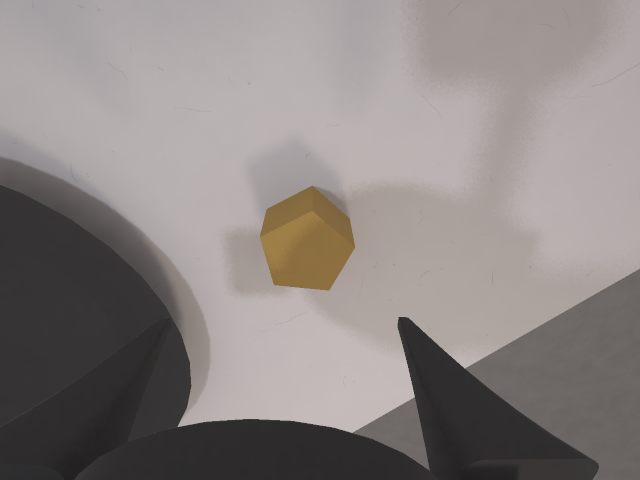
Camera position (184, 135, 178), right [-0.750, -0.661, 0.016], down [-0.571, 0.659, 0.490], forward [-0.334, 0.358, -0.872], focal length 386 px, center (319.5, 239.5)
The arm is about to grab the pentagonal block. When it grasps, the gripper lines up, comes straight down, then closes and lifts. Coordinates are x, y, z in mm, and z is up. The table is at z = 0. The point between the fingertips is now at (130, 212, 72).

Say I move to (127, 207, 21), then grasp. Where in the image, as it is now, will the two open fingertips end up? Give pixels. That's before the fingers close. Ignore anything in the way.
(218, 246) and (390, 246)

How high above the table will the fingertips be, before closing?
21 mm

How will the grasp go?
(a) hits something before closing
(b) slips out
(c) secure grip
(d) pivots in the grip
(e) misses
c

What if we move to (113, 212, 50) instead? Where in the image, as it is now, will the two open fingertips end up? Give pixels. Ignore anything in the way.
(223, 308) and (416, 307)

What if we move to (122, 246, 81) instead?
(136, 403) and (352, 402)
